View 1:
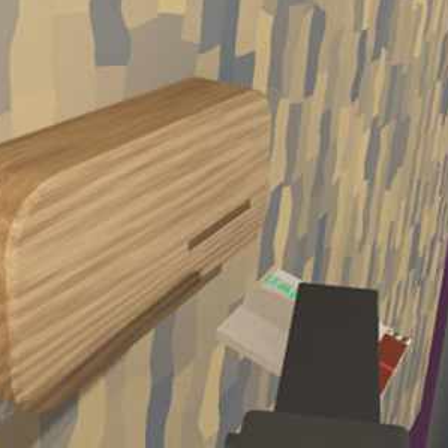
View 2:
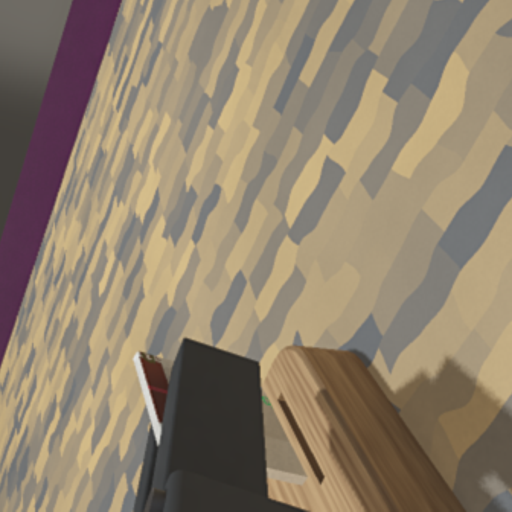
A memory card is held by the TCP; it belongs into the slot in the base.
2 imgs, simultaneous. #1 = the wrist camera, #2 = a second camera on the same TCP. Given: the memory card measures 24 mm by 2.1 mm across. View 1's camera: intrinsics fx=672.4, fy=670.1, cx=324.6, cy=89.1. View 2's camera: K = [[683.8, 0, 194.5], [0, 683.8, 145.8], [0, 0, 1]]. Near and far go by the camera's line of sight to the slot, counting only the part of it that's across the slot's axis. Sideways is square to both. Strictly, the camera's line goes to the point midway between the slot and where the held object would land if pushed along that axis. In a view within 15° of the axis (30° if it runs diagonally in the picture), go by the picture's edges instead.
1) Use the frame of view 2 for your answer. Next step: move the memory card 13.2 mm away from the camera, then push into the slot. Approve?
No. Swing the memory card's tail end 9° down in the image and 8° away from the camera, pivoting on its leading end. Then make that move, and slide it straight in.
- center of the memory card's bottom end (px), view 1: (248, 300)
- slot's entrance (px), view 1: (221, 223)
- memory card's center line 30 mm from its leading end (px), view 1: (380, 375)
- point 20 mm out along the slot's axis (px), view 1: (302, 249)
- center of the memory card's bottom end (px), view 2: (281, 432)
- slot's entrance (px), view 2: (299, 435)
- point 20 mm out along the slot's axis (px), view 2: (220, 432)
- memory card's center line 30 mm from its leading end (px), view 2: (156, 400)
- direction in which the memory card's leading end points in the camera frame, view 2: [0.82, 0.38, 0.42]
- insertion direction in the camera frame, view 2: [0.91, 0.20, 0.37]
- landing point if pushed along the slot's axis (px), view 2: (333, 435)
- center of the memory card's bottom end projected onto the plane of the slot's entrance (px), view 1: (195, 281)

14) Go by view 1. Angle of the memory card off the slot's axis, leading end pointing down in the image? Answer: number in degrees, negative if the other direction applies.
-9

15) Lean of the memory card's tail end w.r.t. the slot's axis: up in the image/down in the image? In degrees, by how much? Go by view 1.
down, 9°
